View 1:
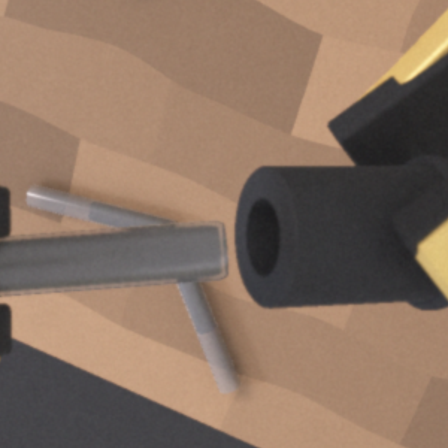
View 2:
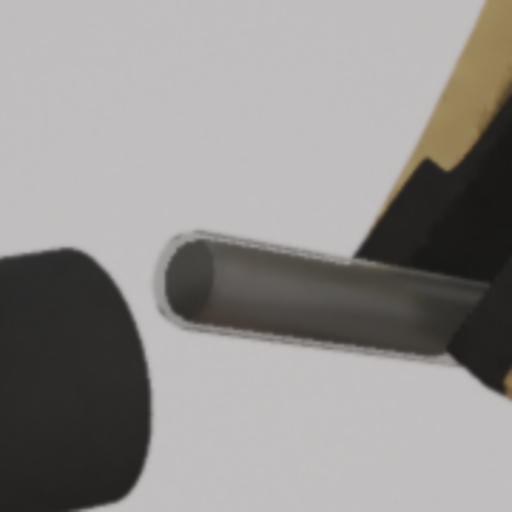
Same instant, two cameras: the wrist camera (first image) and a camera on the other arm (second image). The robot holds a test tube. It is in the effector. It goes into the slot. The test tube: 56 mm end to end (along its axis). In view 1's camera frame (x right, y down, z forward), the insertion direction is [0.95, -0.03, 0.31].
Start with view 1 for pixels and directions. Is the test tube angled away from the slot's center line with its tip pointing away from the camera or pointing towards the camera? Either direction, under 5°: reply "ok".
towards
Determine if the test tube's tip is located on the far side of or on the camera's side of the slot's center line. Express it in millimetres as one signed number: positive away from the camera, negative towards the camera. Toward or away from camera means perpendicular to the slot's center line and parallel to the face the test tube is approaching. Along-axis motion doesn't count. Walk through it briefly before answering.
View 1: tip at [225, 249], slot at [262, 237]
View 2: tip at [182, 278], slot at [88, 376]
Let g be the gap along the axis, d the offset away from view 1's camera, and s the offset downward in view 1
s ≈ 1.6 mm
In view 1 it looks 5.1 mm out along the axis: 0.9 g + 0.43 d = 5.1
In view 2 it looks -6.4 mm across the axis (down is positive): 0.81 d - 0.58 s = -6.4
Solving: g = 8.9 mm, d = -6.8 mm
Final answer: -6.8
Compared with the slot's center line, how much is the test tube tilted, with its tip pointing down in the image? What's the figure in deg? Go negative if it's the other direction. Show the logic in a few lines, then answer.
Tip at [225, 249]
30 mm back along its center line: [8, 265]
If it were straight, that would be at [10, 255]
The difference has a component of 10.8 px down in the image
At about 7.5 px/mm, that's 10.8 / 7.5 = 1.4 mm
Its back end leans asin(1.4 / 30) = 3° that way, so its tip points up in the image
Final answer: -3
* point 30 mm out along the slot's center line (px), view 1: [64, 242]
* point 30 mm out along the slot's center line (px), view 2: [385, 318]
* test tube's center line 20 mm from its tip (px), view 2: [349, 305]
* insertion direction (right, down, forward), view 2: [-0.84, 0.17, -0.51]
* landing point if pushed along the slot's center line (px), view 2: [87, 294]
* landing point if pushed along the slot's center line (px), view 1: [283, 248]
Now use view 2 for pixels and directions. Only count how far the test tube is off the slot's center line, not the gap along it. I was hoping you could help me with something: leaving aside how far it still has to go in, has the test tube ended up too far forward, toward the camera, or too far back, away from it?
forward
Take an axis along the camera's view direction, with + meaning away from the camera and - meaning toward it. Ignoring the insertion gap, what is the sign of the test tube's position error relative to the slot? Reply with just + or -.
-
